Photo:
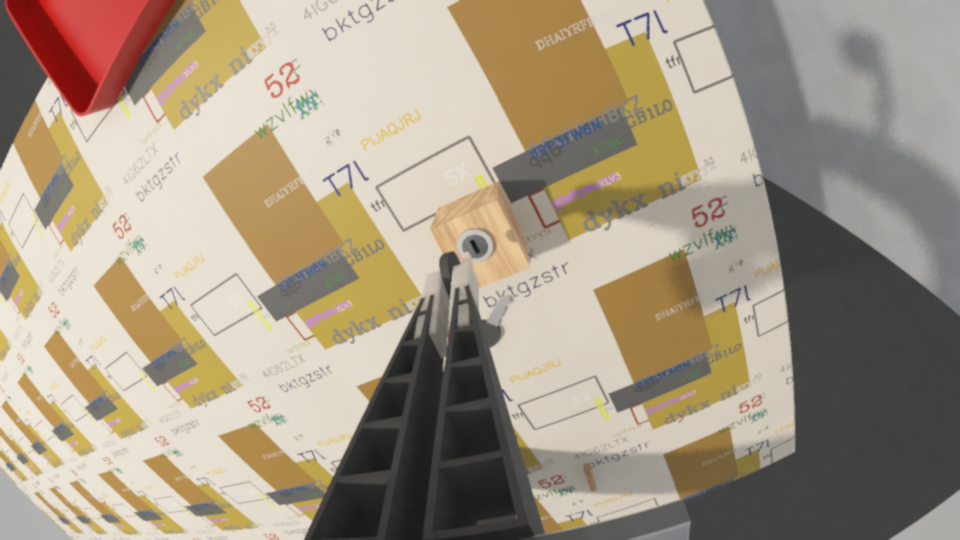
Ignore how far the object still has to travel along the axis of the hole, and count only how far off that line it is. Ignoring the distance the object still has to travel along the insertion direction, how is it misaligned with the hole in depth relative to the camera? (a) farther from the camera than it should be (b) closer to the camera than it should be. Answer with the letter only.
b

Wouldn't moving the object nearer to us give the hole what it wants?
No

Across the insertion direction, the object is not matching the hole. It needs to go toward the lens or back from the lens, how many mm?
Back from the lens, 3.8 mm.

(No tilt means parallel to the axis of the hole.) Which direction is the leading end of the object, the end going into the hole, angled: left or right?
right

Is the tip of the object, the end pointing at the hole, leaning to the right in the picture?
Yes

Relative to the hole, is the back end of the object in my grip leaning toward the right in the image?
No

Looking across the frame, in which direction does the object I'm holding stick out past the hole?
To the left.

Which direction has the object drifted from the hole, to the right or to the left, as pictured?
It has drifted to the left.

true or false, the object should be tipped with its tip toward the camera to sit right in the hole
true

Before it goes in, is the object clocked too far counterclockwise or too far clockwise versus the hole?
clockwise

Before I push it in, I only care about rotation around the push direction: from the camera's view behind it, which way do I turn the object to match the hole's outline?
Counterclockwise
